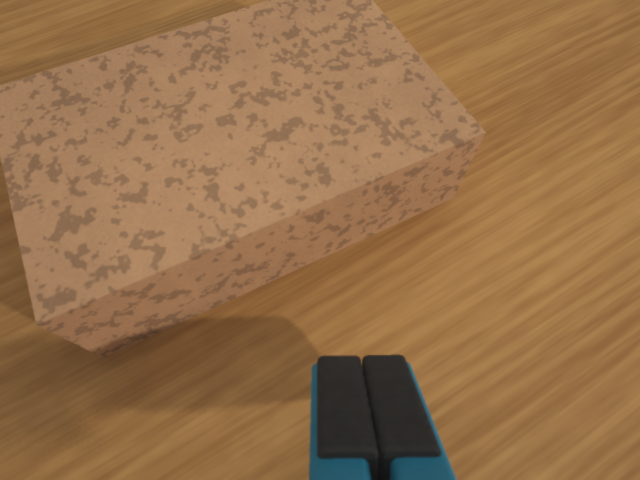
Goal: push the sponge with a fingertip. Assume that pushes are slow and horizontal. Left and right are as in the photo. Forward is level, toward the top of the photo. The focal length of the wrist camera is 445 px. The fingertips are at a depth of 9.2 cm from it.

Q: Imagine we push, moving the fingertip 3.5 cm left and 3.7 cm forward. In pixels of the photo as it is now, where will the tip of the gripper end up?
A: [213, 230]

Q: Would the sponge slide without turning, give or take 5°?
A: No.

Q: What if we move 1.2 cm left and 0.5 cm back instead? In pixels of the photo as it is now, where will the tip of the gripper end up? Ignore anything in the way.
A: [302, 412]
